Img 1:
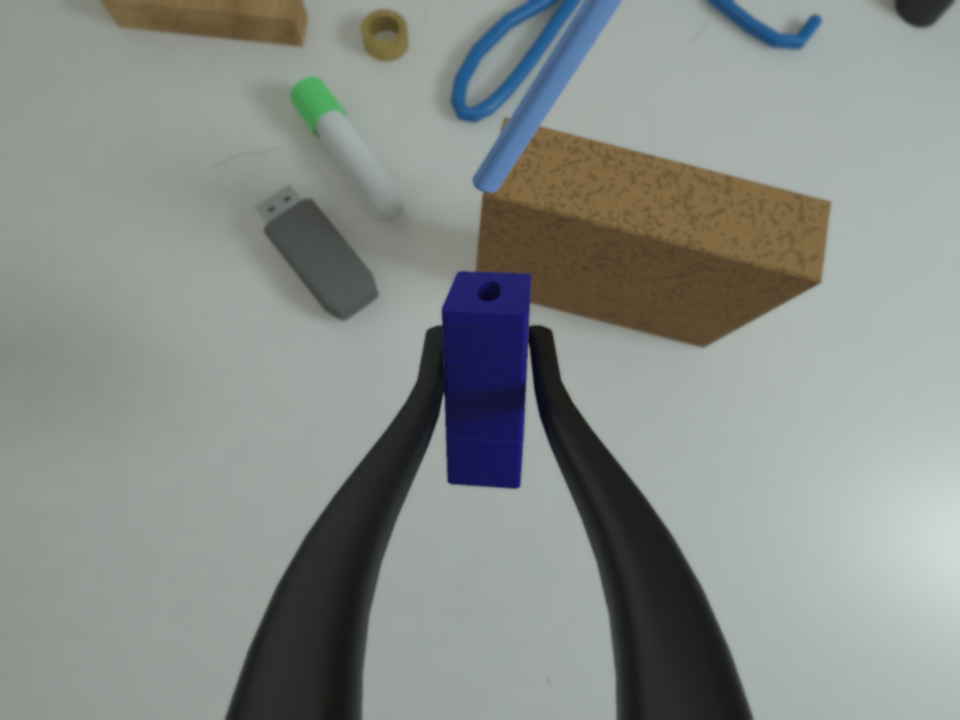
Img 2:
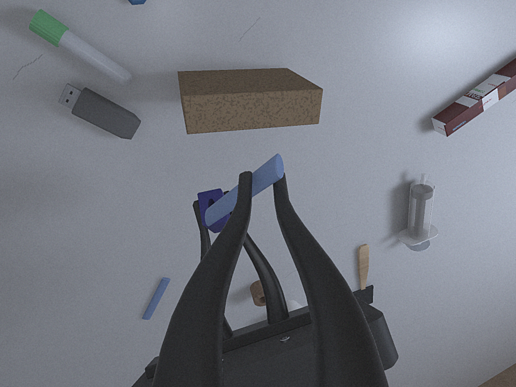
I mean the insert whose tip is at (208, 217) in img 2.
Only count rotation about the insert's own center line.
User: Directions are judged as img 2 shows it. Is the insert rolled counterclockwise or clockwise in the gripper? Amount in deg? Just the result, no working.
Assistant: counterclockwise, 2.1°

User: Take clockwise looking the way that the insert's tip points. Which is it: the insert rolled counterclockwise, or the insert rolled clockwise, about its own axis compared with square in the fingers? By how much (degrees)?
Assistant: counterclockwise, 2.1°
